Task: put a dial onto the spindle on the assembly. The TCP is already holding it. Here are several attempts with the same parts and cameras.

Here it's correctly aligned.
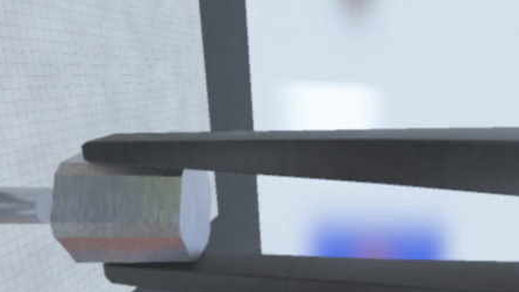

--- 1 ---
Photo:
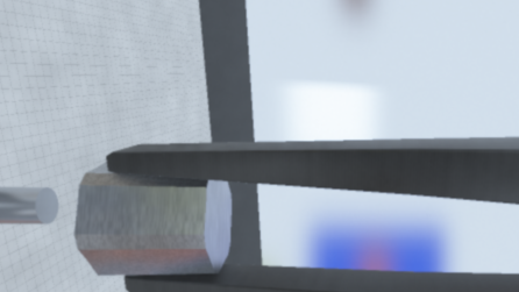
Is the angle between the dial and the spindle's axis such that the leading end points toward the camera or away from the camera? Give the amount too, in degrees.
0°

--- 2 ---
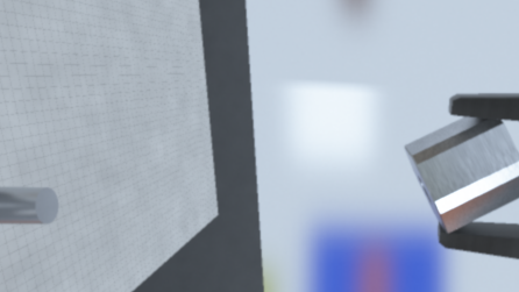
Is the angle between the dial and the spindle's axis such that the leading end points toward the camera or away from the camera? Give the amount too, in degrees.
away, 9°

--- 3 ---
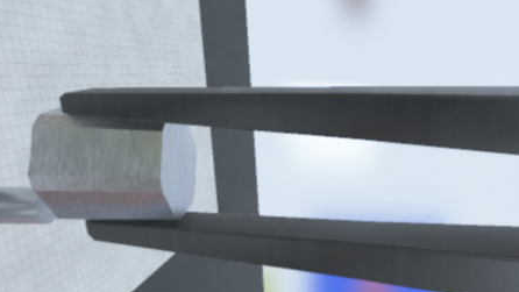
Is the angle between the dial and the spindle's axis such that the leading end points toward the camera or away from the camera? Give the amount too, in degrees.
0°

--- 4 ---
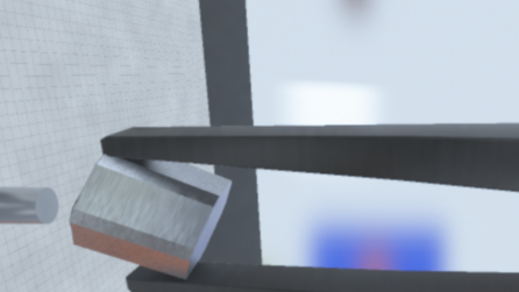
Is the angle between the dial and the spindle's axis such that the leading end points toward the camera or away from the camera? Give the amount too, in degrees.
toward, 7°

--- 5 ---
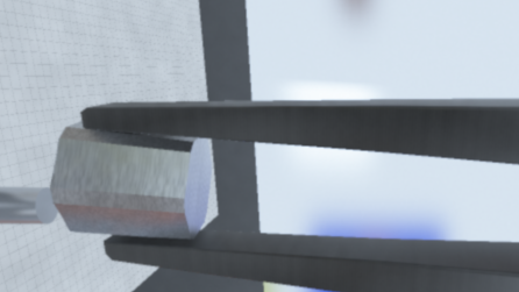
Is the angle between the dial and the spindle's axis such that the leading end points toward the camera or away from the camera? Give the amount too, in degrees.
toward, 3°

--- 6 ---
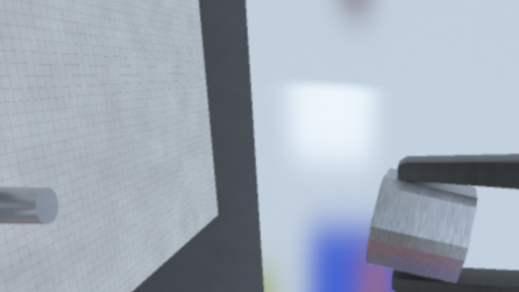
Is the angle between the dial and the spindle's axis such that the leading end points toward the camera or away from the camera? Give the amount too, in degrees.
away, 11°

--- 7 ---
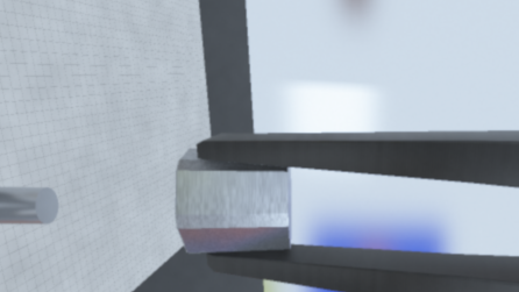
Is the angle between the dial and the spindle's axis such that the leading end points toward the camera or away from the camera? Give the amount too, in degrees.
toward, 3°
